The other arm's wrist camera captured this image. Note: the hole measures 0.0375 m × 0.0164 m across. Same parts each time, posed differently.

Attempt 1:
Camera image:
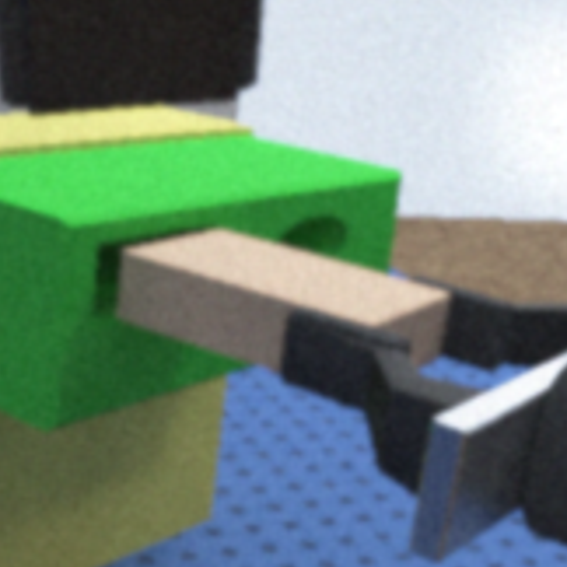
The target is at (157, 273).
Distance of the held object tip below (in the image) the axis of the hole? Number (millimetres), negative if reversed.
-1.4
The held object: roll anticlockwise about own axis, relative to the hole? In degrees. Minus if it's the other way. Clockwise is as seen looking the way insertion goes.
0
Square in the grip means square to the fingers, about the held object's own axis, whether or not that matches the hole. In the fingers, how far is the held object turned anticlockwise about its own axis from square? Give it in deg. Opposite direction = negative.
0
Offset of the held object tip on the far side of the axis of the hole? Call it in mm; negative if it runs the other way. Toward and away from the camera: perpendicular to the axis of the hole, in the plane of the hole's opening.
2.2
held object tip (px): (169, 271)

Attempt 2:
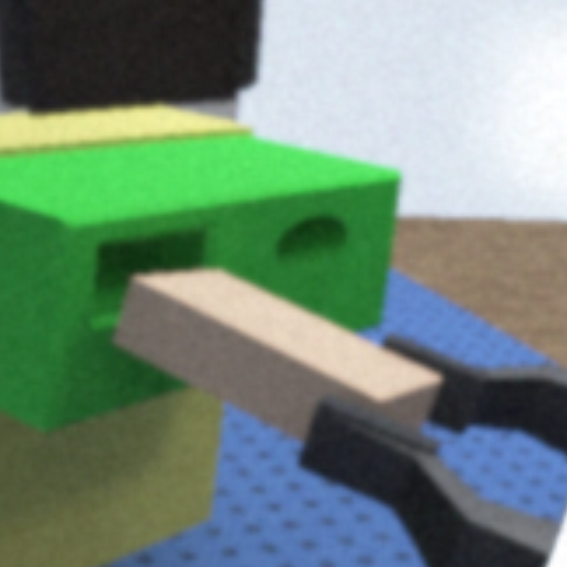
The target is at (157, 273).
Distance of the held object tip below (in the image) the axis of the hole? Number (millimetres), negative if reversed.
5.9
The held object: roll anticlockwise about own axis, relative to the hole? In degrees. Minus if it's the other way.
-8
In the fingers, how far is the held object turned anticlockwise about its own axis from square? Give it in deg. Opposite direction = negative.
-7
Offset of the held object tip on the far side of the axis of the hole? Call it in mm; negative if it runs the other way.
1.8
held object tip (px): (166, 303)

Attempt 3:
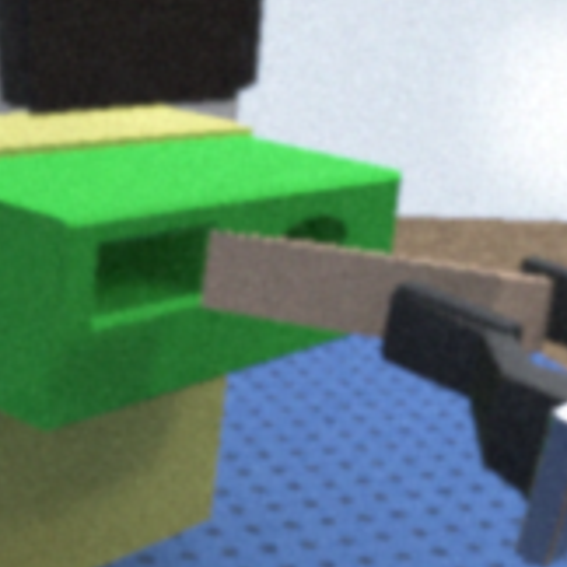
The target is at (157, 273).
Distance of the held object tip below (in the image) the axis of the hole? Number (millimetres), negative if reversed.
-6.6
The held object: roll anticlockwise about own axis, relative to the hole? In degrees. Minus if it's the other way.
-11
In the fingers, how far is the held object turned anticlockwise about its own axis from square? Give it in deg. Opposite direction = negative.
-10
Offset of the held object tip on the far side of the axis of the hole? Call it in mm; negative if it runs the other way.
-1.8
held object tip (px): (249, 271)

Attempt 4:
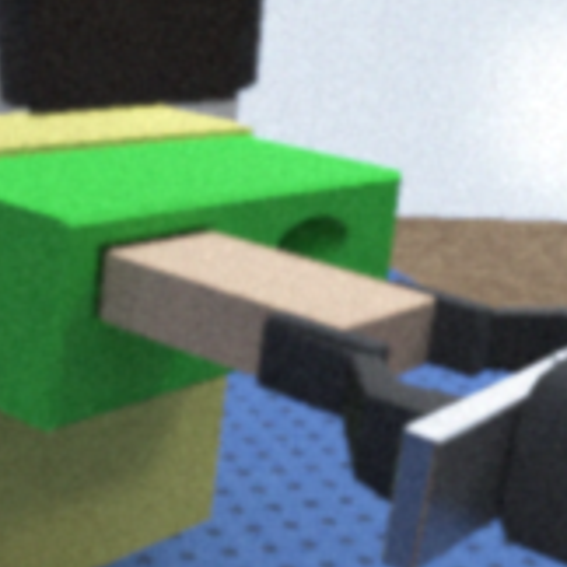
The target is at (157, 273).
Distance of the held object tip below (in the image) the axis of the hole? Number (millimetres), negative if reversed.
0.0
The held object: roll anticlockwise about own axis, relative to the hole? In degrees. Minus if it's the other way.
0
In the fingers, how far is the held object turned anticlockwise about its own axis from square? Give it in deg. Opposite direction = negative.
0
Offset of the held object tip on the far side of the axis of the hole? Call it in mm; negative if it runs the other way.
0.0
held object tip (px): (158, 274)

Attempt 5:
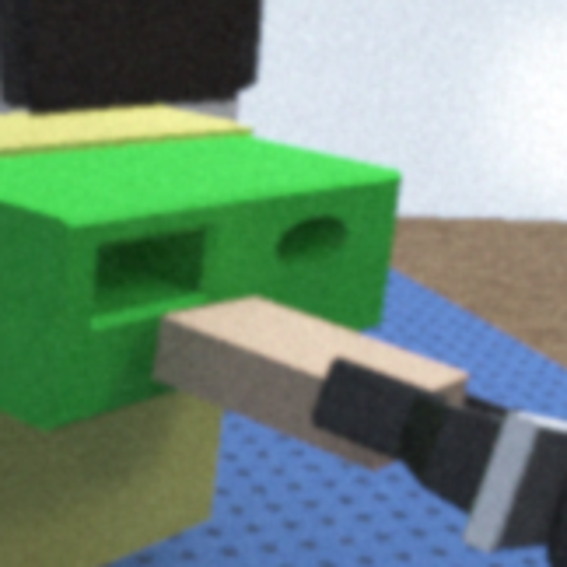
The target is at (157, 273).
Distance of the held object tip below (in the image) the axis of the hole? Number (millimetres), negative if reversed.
10.3
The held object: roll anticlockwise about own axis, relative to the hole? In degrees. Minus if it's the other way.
-3
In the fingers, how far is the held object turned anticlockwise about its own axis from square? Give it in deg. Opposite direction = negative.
16
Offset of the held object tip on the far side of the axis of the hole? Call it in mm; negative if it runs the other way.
21.3
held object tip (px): (204, 335)

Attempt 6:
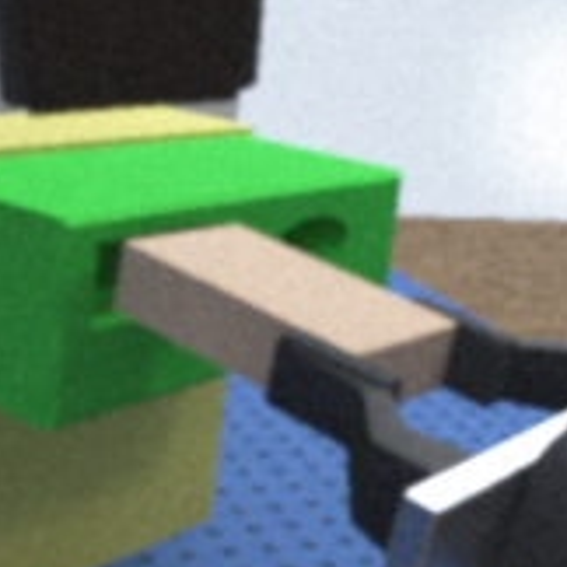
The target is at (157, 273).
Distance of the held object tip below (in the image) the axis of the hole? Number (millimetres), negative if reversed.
-3.4
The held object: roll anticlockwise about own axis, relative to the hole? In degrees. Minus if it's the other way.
0
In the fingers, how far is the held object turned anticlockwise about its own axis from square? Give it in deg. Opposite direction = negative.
0
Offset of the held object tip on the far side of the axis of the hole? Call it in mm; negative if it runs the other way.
-3.5
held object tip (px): (176, 264)

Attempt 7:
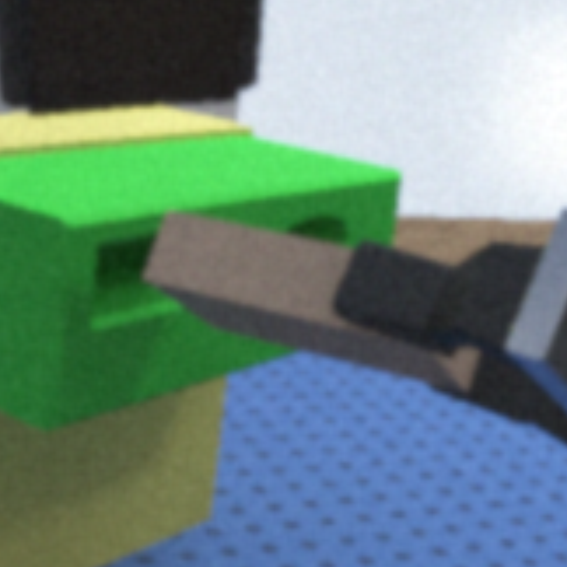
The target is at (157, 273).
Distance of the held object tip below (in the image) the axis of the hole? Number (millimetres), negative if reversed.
-2.7
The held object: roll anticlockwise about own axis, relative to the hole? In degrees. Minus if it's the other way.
-29
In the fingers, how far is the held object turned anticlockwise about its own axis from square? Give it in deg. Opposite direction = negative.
2
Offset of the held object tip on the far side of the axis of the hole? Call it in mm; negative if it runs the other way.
-7.7
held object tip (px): (190, 271)

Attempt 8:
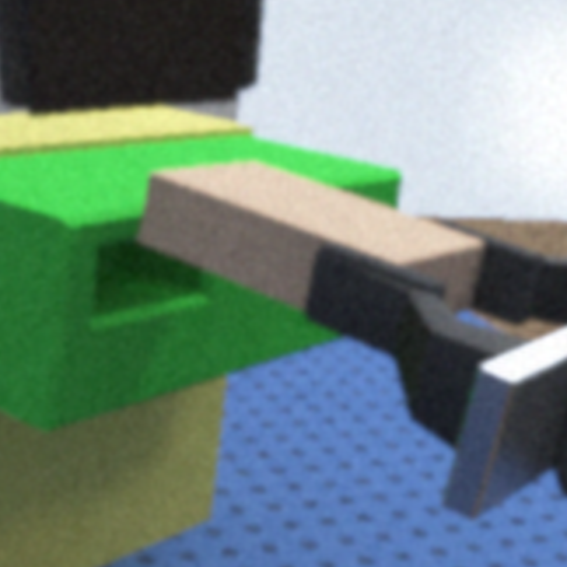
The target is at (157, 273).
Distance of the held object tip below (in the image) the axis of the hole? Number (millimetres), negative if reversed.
-18.9
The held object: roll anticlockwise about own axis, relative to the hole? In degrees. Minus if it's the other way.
0
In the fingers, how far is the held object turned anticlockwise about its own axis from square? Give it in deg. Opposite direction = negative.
0
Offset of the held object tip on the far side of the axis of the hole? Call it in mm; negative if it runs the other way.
-4.1
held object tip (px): (197, 198)
